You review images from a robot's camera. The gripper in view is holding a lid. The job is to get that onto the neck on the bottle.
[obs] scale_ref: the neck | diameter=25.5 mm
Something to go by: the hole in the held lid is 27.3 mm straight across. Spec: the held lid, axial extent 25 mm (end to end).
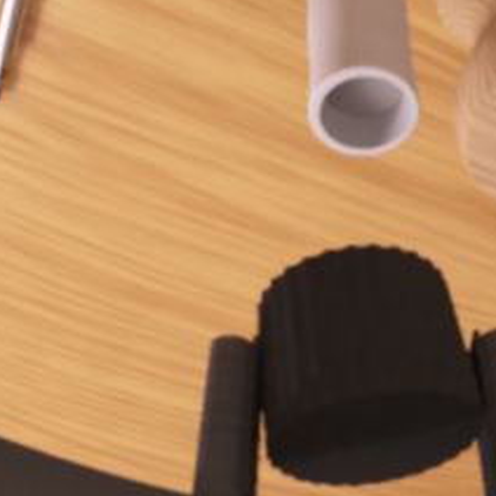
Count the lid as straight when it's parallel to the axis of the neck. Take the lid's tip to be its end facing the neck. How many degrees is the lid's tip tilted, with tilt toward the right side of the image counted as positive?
-6°

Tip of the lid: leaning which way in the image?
Left

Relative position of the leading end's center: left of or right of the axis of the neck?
left

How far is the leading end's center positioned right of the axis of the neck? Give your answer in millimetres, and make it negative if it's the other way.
-4.1

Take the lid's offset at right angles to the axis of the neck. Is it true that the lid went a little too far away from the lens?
No
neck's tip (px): (364, 114)
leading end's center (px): (353, 307)
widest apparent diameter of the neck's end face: 107 px
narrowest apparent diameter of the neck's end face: 85 px
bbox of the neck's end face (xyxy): [311, 69, 418, 154]
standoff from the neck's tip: 55.9 mm
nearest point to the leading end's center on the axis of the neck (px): (379, 316)
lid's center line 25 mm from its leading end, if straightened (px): (358, 445)
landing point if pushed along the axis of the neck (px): (346, 105)
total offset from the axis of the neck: 5.0 mm
